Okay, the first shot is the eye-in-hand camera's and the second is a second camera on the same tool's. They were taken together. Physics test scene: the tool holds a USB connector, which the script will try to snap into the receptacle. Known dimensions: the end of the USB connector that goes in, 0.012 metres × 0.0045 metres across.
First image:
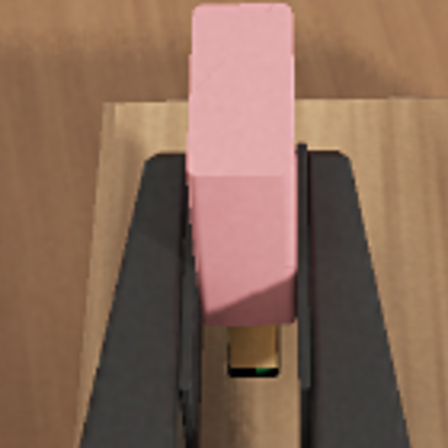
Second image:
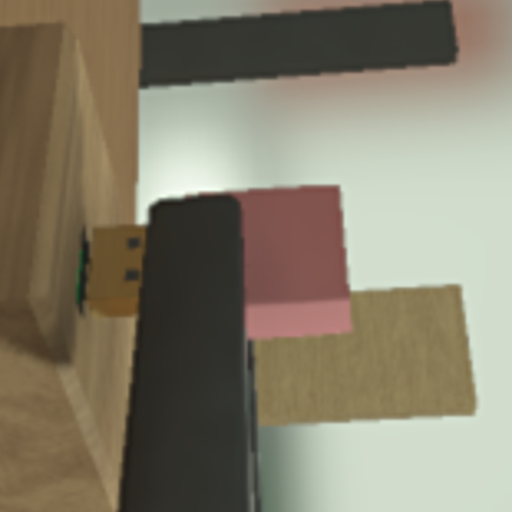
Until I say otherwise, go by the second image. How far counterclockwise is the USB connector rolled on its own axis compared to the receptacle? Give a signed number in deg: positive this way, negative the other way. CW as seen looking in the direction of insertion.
0
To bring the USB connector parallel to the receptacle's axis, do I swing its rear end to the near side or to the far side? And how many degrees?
0°
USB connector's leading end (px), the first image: [254, 316]
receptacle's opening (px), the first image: [254, 322]
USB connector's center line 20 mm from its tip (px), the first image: [246, 186]
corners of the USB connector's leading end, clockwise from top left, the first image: [231, 266], [277, 265], [277, 369], [229, 369]
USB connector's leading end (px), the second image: [92, 272]
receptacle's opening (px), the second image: [82, 271]
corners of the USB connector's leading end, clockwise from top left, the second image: [92, 225], [99, 246], [92, 319], [85, 299]
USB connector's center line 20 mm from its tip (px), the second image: [244, 262]
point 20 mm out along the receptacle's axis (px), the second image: [235, 261]
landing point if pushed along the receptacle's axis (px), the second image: [82, 272]
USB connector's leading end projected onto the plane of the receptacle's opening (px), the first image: [254, 323]
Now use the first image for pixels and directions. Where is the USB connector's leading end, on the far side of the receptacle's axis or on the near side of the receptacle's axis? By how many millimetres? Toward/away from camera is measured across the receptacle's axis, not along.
0 mm
